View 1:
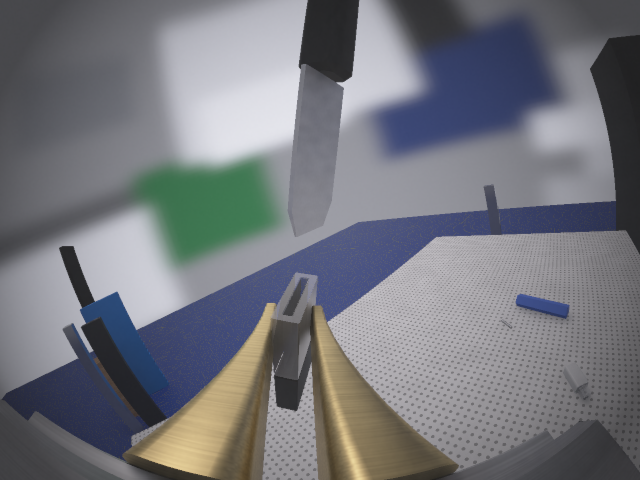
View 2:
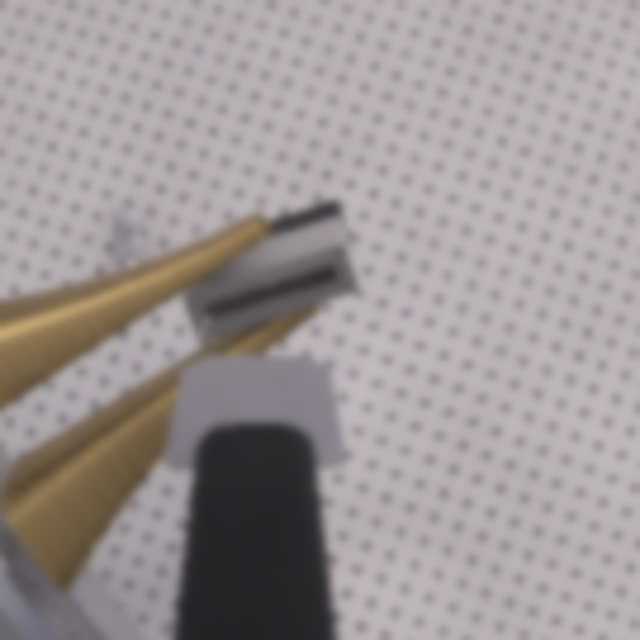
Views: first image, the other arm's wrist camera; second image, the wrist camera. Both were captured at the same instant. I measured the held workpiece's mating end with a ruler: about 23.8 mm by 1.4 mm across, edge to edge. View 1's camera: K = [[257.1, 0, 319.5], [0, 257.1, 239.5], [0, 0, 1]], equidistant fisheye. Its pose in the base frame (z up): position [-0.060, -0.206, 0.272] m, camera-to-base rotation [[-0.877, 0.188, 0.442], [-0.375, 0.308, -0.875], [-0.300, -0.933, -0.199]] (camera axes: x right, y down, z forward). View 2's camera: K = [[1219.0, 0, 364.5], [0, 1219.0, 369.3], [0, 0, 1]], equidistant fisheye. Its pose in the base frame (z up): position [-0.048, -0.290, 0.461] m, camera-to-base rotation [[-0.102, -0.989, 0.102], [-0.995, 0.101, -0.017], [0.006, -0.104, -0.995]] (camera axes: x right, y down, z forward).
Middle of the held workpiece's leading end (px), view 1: (310, 230)
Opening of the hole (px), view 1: (297, 294)
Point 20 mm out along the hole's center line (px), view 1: (299, 243)
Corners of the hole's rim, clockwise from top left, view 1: (301, 277), (308, 278), (291, 315), (282, 314)
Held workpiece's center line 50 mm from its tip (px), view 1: (326, 66)
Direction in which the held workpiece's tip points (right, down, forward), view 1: [-0.10, 0.94, 0.33]
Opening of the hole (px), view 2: (270, 293)
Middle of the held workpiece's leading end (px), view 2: (256, 357)
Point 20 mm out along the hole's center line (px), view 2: (267, 320)
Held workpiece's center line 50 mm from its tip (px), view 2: (255, 474)
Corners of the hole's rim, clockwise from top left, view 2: (203, 306), (333, 264), (338, 280), (208, 321)
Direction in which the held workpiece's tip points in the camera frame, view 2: [-0.08, -0.31, 0.95]
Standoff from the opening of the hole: 25.8 mm
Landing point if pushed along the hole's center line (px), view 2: (261, 318)
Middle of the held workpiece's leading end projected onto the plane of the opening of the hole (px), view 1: (306, 300)
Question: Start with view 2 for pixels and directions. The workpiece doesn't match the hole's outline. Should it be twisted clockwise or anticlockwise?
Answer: anticlockwise
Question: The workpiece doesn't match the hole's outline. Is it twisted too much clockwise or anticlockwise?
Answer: clockwise
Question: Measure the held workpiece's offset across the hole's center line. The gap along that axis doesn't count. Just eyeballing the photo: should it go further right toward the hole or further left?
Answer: It should go further right.
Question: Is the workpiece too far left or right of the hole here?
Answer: left
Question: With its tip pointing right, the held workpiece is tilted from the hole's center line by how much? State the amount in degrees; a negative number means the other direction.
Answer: -2
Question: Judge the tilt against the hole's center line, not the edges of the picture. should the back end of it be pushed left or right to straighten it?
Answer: left
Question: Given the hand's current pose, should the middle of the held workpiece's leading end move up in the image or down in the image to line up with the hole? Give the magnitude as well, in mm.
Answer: Up, 4.7 mm
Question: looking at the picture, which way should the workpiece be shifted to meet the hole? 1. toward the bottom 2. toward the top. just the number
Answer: 2
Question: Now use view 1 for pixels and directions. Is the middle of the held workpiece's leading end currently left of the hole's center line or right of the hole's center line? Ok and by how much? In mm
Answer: Right, 3.3 mm
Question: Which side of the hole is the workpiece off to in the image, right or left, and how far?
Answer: Right, 3.3 mm
